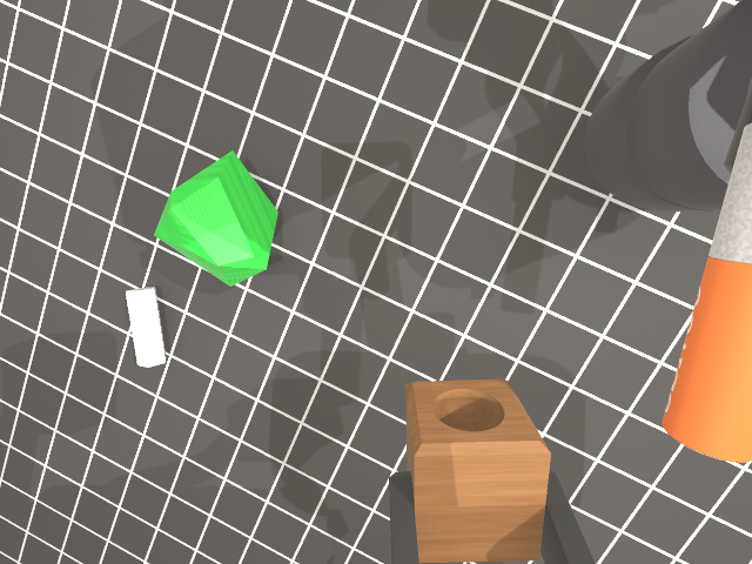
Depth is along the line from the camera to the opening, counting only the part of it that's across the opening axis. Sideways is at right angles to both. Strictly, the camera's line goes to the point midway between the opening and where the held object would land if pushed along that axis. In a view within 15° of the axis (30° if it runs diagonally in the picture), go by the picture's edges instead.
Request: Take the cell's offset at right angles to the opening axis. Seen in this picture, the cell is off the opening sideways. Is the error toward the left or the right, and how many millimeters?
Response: Toward the right, 34.4 mm

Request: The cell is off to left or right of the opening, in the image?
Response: Right

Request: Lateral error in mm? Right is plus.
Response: 34.4 mm

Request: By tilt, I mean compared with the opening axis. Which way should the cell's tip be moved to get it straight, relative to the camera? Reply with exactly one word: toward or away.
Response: away

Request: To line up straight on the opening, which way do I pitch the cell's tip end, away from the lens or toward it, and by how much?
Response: Away from the lens, 7.6°

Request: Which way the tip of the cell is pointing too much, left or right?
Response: It points too much to the left.

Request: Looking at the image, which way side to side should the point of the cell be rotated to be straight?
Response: Right
